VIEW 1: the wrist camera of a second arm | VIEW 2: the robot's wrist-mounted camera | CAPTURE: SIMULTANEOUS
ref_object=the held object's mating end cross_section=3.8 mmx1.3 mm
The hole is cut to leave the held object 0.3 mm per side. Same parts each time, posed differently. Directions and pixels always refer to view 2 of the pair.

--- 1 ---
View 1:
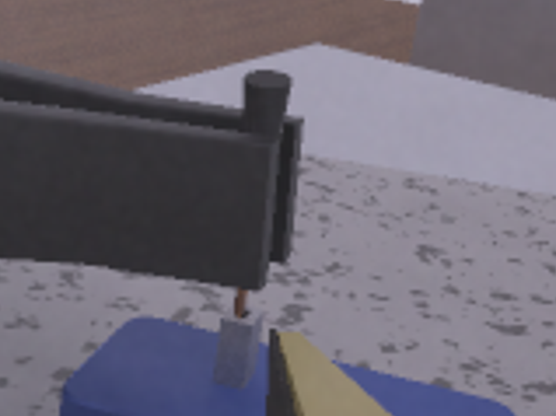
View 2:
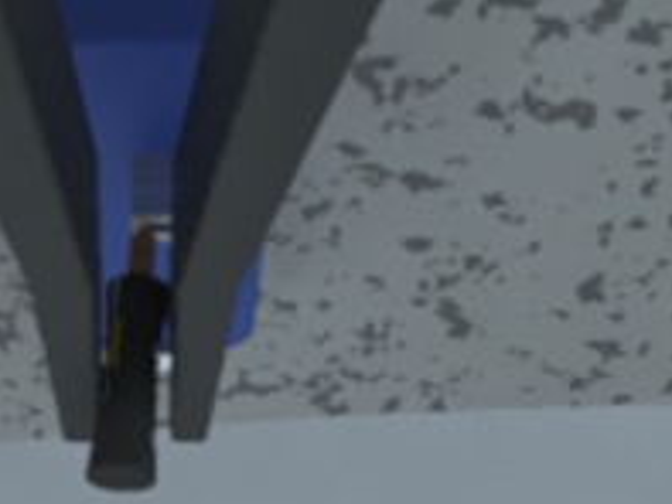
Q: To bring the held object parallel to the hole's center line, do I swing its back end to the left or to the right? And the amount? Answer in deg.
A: right, 4°
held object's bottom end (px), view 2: (144, 228)

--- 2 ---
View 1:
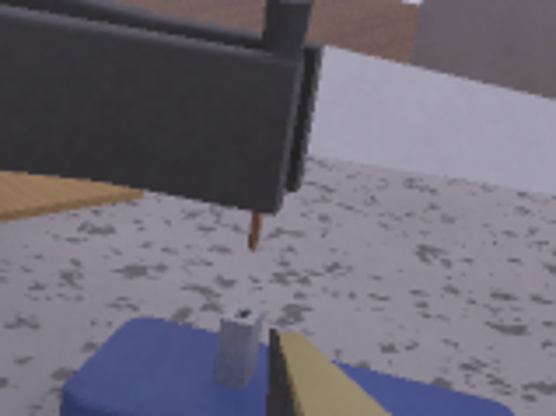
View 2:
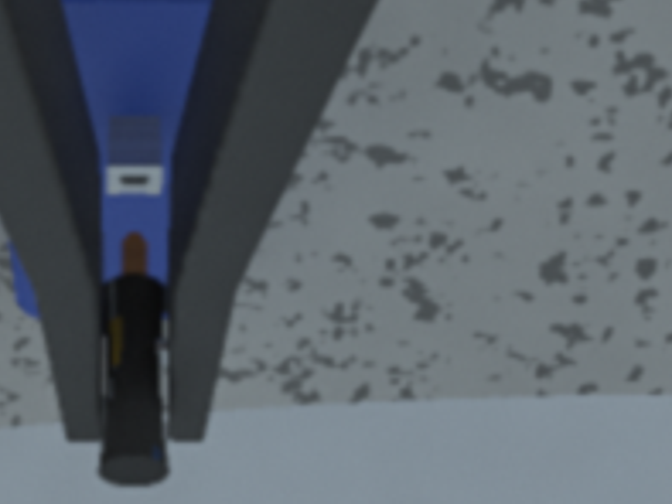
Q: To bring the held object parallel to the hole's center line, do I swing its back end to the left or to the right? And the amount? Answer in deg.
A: 0°
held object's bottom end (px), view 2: (134, 233)

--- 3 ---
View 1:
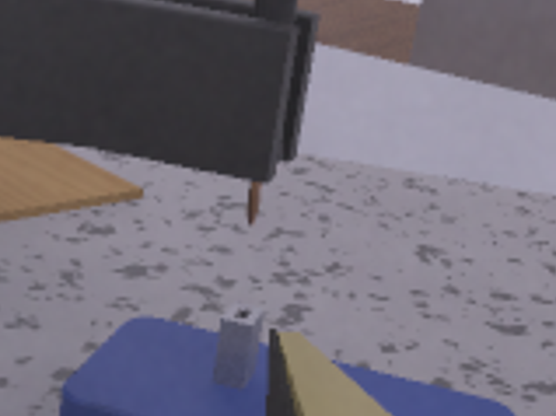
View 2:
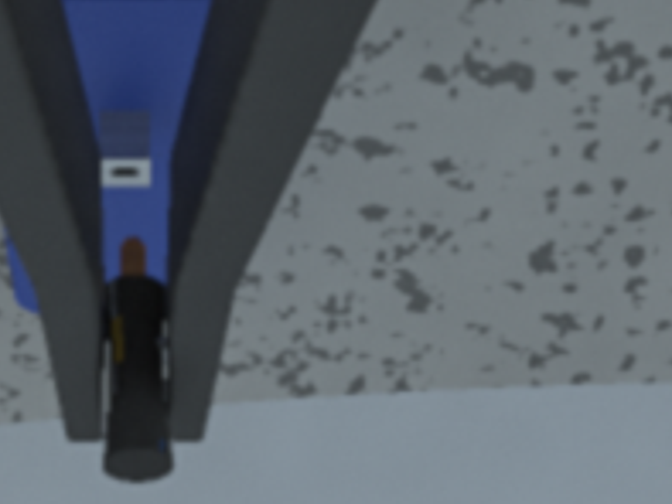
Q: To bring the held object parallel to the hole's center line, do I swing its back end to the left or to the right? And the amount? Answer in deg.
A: left, 1°
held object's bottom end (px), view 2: (132, 237)

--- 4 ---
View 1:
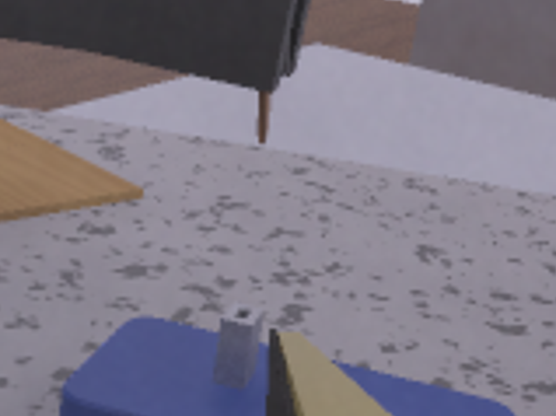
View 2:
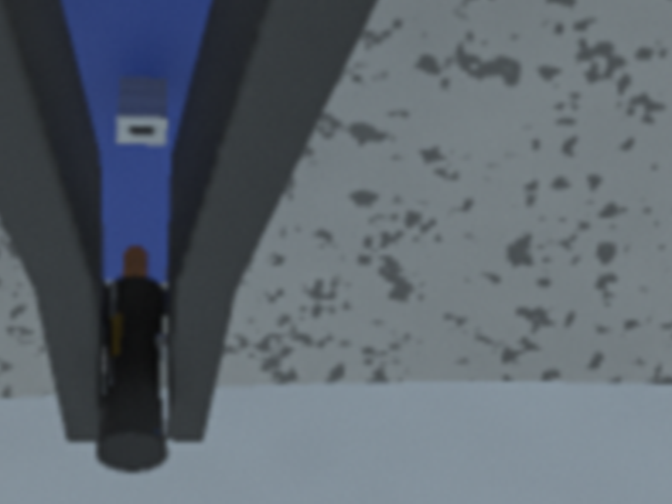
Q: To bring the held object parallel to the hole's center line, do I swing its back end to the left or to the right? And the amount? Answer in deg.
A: 0°
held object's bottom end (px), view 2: (135, 246)

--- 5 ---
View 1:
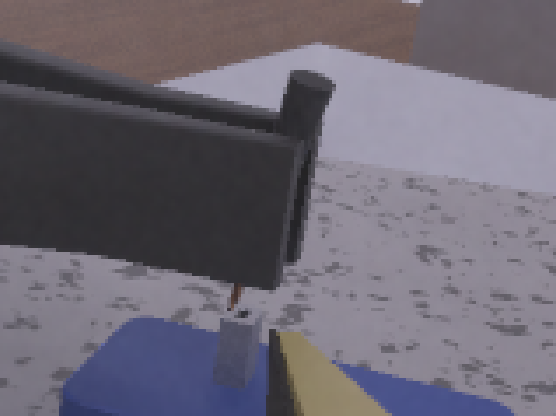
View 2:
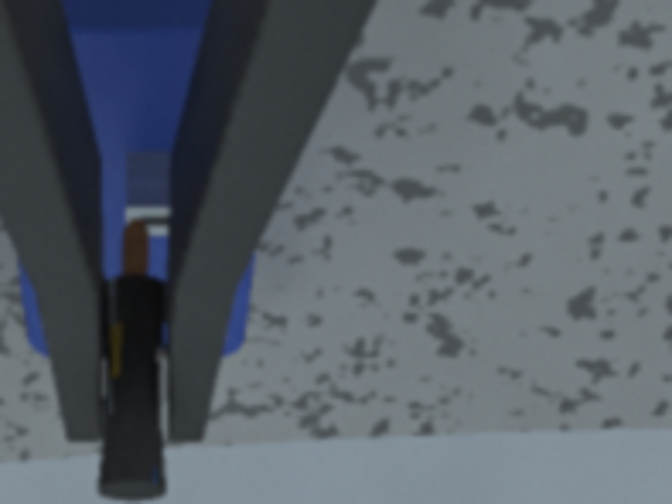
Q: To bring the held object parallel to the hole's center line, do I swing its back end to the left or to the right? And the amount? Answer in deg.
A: right, 1°
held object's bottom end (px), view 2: (136, 219)
